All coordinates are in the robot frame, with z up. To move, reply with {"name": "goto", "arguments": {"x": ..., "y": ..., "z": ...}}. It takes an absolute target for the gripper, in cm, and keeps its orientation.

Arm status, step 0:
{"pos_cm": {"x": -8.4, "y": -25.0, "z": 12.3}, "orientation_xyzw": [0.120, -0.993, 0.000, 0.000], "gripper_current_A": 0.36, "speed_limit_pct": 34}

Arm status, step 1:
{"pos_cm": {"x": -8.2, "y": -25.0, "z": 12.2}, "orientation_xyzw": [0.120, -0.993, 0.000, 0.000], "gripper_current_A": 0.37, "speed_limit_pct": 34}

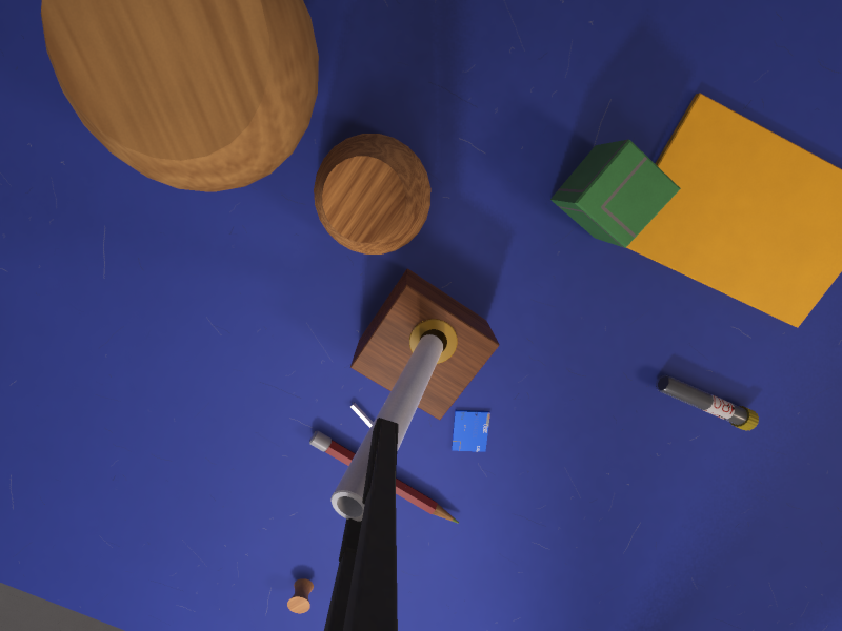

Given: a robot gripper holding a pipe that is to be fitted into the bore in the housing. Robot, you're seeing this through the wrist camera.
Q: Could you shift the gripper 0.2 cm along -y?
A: {"name": "goto", "arguments": {"x": -8.2, "y": -25.2, "z": 12.2}}
